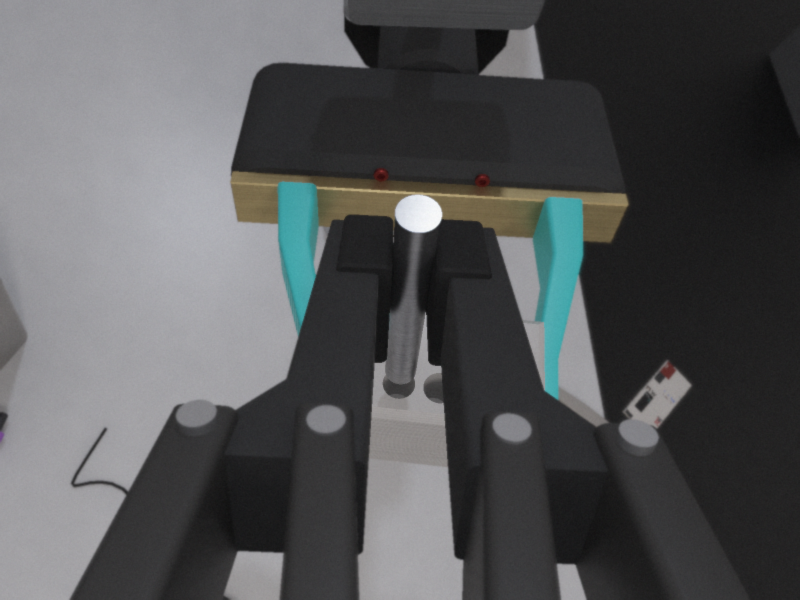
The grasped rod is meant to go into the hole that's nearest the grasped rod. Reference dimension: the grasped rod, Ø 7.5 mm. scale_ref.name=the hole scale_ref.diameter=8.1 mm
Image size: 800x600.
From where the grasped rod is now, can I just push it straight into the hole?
Yes. It's lined up and straight, so push it straight in.
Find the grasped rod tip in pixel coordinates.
[400, 369]
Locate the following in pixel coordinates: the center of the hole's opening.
[398, 383]
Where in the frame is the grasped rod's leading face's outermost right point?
[416, 371]
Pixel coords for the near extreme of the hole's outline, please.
[397, 398]
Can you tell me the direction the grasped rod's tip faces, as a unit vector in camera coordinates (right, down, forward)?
[-0.05, 0.51, 0.86]
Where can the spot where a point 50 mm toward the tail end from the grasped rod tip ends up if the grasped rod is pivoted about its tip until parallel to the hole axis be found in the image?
[414, 251]
